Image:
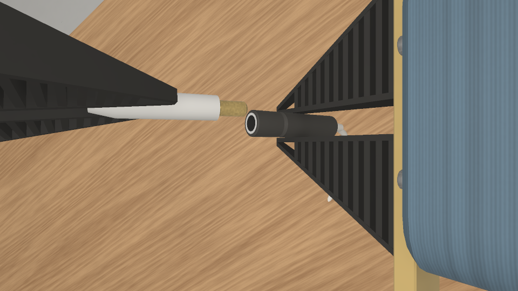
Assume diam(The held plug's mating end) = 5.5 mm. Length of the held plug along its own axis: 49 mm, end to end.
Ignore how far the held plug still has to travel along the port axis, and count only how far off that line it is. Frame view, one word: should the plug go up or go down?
down
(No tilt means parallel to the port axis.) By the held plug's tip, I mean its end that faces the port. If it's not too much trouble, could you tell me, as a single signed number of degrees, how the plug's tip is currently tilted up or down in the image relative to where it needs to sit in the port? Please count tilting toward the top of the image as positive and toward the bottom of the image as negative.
+2°
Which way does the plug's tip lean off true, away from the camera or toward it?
Toward
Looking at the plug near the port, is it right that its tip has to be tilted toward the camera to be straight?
No
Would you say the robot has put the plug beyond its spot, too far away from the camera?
No
